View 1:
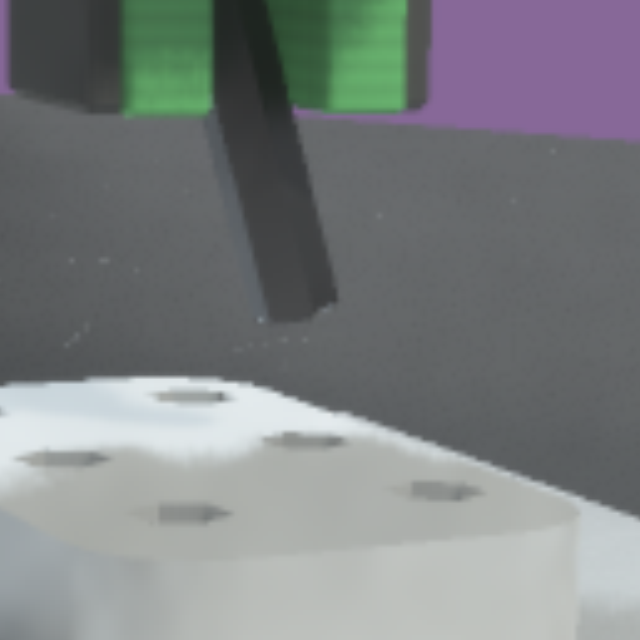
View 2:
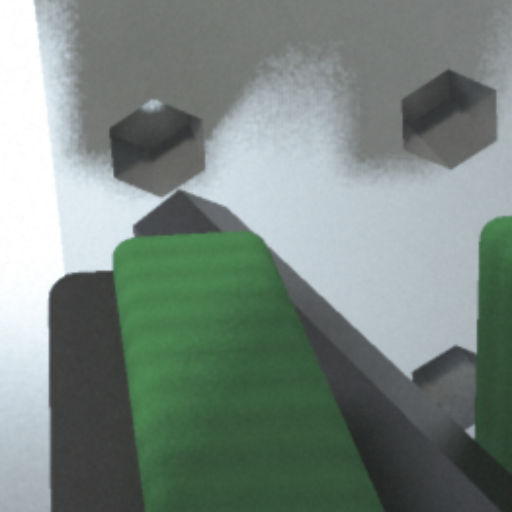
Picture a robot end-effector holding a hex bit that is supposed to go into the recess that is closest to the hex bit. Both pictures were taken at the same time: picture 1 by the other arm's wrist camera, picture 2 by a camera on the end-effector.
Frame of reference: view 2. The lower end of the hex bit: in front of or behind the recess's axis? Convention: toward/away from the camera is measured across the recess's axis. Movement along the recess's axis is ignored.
Behind

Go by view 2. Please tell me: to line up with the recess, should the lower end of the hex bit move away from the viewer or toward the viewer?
Toward

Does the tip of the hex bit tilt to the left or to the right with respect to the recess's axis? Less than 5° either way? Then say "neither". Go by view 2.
Left
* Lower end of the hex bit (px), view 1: [296, 313]
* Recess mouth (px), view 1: [304, 440]
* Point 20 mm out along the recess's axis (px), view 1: [307, 227]
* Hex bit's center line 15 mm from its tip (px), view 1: [258, 159]
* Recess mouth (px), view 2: [157, 149]
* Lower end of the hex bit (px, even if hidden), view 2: [178, 239]
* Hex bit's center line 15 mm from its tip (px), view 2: [281, 354]
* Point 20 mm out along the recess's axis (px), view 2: [192, 274]
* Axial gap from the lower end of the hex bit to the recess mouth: 12 mm
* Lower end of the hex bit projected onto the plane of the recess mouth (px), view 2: [160, 170]
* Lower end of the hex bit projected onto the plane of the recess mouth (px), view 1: [295, 436]
